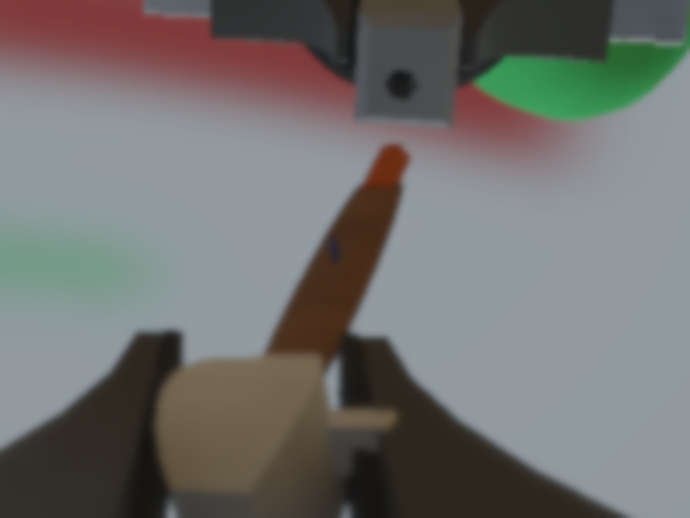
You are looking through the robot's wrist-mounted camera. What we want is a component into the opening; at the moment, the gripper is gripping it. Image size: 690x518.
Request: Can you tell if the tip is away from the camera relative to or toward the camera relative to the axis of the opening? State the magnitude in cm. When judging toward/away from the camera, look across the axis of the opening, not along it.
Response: Away, 0.08 cm
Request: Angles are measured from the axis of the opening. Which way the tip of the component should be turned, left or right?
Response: It should be turned to the left.
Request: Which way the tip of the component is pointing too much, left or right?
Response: It points too much to the right.
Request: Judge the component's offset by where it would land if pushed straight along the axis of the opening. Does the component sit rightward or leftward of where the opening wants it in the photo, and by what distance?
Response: Leftward, 0.9 mm
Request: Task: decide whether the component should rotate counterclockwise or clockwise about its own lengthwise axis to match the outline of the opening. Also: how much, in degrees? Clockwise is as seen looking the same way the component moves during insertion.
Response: Unclear from this view: somewhere between 36.0° clockwise and 7.0° clockwise. A closer look or another angle would help.
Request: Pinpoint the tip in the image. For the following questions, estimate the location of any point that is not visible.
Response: x=393, y=158
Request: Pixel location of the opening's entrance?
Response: x=401, y=84
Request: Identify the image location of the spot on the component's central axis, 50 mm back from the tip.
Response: x=285, y=384
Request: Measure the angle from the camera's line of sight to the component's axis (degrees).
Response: 24.1°
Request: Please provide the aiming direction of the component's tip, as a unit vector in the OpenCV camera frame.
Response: [0.29, -0.28, 0.91]
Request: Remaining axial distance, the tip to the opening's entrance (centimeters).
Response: 2.62 cm
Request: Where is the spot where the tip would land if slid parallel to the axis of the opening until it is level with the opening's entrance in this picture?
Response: x=395, y=89
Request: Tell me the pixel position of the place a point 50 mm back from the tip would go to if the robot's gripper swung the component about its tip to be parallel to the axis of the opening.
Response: x=388, y=406
